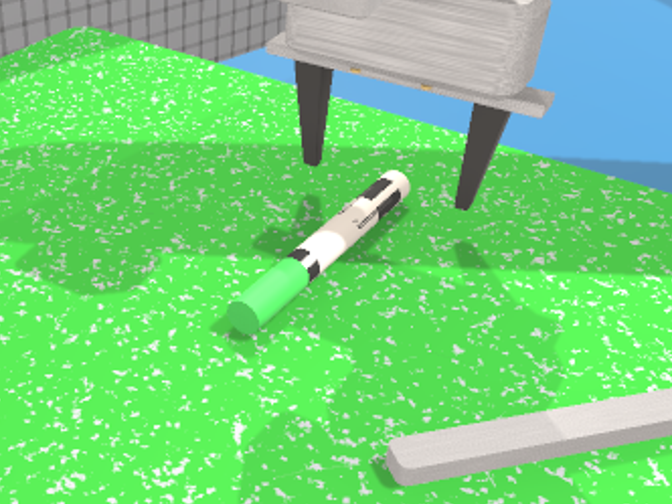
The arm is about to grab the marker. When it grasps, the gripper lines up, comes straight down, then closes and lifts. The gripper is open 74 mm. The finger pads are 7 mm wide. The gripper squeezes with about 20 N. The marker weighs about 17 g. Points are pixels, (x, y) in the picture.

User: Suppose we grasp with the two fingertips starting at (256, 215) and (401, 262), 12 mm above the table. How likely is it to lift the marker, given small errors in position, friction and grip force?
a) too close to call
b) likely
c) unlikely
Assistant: a
